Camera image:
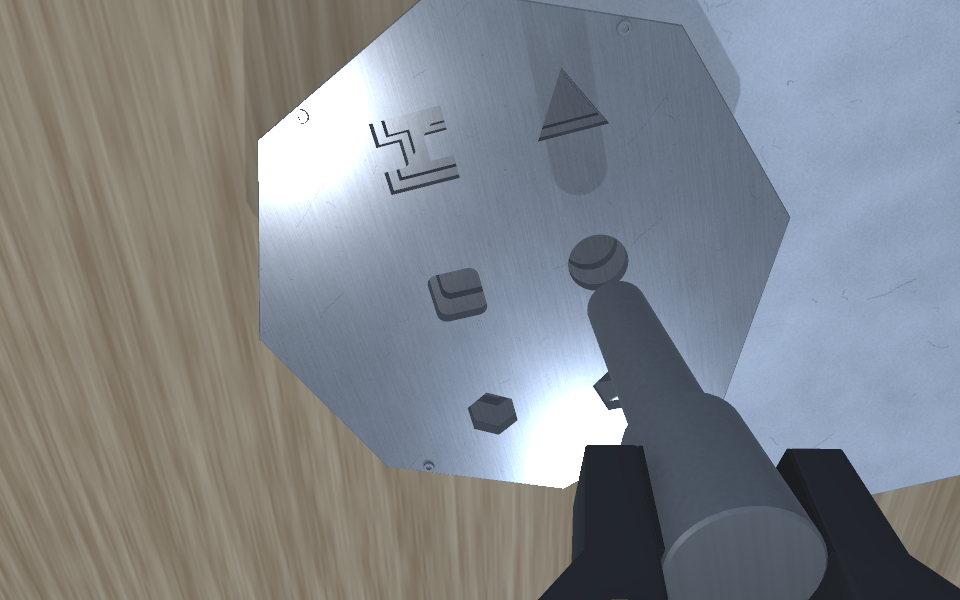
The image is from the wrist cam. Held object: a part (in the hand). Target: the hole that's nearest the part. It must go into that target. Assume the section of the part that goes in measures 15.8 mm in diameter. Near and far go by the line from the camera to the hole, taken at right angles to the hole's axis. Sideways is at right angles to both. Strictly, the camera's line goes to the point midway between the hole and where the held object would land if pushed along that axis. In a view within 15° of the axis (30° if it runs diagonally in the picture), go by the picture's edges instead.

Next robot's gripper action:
It's lined up and straight, so push it straight in.
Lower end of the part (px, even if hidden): [615, 306]
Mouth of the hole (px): [598, 263]
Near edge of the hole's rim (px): [586, 237]
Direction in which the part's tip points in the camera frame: [0.01, -0.39, 0.92]
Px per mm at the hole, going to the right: 3.2
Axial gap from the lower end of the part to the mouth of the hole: 3.06 cm
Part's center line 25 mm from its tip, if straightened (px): [635, 351]
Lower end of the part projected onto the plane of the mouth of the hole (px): [597, 266]
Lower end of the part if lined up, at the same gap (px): [616, 303]
